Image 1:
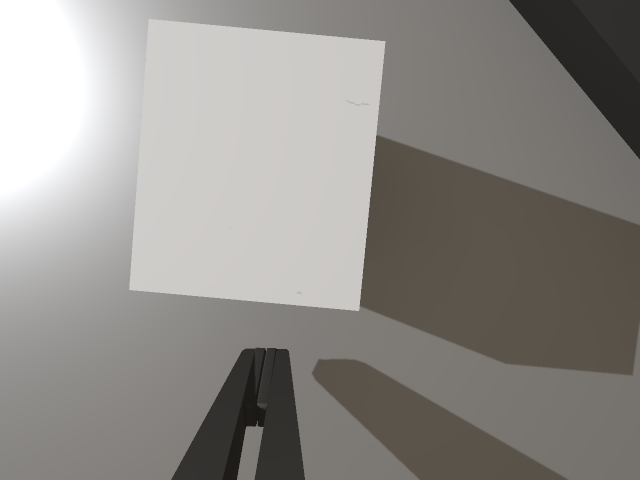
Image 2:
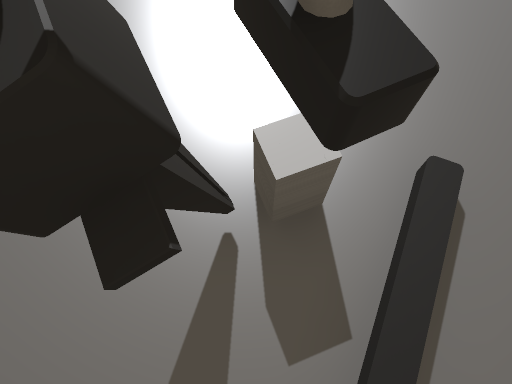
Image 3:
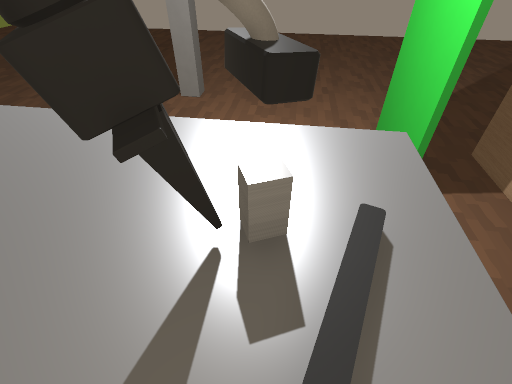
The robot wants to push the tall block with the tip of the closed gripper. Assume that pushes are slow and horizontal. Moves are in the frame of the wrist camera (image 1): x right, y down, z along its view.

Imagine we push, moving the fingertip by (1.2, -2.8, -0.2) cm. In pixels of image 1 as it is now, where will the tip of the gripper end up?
(320, 233)

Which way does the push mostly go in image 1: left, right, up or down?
up

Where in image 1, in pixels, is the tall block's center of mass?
(276, 182)

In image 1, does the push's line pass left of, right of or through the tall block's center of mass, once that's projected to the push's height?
Right of it

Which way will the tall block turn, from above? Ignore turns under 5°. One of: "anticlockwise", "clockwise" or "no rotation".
anticlockwise

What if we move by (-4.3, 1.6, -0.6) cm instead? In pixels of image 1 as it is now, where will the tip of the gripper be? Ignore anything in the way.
(66, 437)

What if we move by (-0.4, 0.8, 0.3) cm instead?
(252, 387)

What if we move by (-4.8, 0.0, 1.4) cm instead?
(87, 343)
